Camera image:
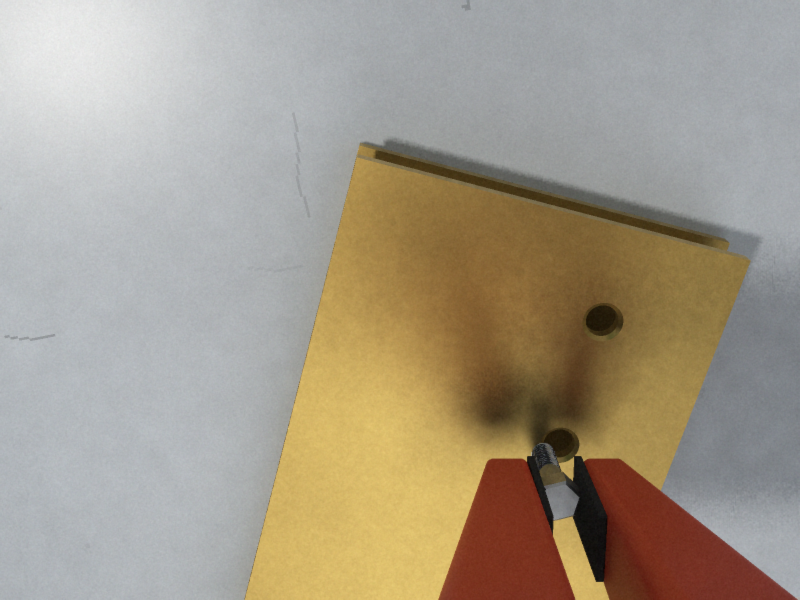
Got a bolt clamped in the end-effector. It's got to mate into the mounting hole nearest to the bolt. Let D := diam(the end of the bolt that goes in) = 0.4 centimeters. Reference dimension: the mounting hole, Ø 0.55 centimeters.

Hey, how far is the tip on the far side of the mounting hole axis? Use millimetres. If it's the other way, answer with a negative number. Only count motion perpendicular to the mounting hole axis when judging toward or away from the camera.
0.3

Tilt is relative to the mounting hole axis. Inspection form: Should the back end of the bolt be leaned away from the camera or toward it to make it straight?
The back end should be leaned 4° away from the camera.

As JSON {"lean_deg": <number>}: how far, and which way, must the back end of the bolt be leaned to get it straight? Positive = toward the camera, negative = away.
{"lean_deg": -4}

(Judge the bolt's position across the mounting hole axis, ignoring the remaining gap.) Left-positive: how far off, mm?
3.2 mm

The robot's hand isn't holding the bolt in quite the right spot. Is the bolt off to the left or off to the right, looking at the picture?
It's off to the left.

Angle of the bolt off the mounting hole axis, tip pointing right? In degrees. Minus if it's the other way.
-1

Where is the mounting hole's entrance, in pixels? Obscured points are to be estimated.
(559, 445)

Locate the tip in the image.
(542, 452)

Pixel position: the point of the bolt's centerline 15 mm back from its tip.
(555, 489)

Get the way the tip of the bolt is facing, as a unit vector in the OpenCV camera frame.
[0.00, -0.25, 0.97]

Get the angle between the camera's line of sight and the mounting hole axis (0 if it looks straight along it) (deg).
28 deg

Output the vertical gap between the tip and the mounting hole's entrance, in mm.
0.3 mm

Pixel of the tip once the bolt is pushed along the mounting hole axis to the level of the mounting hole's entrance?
(542, 451)

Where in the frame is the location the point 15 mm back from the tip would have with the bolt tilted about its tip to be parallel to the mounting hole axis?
(555, 495)
